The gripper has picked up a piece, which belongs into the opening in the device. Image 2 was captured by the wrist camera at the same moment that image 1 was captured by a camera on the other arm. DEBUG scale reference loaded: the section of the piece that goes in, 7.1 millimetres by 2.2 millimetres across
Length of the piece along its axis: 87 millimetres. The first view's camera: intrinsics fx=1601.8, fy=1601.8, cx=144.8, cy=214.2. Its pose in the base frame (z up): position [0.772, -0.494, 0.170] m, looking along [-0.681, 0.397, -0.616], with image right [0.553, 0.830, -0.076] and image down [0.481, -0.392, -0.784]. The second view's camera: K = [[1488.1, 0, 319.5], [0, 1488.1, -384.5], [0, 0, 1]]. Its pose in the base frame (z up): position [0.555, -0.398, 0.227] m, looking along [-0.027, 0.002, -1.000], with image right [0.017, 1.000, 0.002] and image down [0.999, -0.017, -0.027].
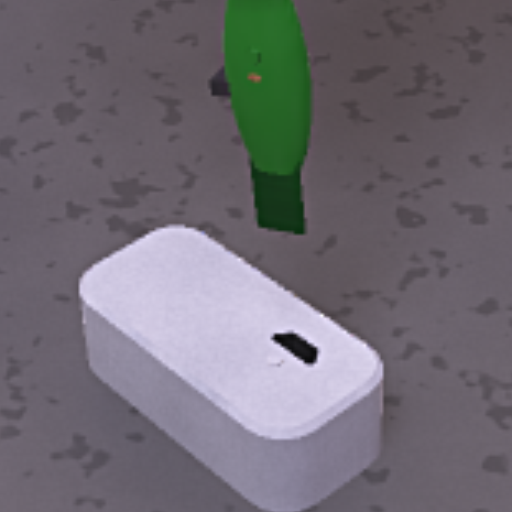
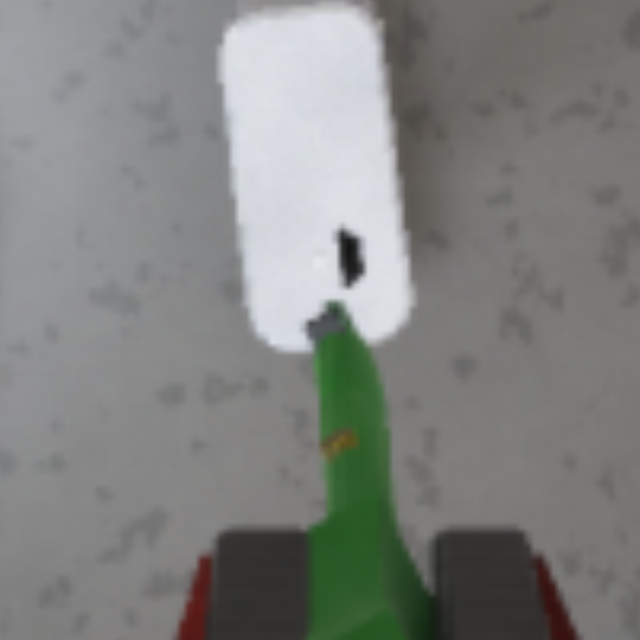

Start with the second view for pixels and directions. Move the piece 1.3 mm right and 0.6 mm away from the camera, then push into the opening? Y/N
No. Tilt the piece's tail end 7.6° away from the camera, pivoting on its tip. Twist it 21.2° clockwise, as seen from its tail end. Then make that move, and slide it straight in.

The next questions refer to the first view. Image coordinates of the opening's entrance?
(298, 346)

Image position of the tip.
(284, 227)

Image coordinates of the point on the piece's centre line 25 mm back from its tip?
(265, 57)

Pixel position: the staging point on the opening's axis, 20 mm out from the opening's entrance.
(295, 235)

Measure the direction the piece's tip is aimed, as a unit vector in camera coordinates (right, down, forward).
[0.14, 0.85, 0.52]

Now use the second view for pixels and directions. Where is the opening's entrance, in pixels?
(351, 257)

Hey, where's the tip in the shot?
(344, 322)

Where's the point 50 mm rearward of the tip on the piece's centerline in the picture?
(359, 489)

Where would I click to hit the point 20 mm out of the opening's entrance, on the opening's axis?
(354, 321)

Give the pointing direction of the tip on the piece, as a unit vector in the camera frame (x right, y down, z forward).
[-0.01, 0.16, 0.99]

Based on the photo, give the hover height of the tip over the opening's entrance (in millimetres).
21.7 mm

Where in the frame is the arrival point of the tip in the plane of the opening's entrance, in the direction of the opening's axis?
(341, 253)

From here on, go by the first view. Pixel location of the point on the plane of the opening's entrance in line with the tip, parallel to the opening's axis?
(288, 348)

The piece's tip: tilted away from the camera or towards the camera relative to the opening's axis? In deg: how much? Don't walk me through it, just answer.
Towards, 6.5°

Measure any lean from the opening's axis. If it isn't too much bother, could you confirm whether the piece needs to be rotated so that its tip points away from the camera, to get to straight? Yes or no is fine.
Yes
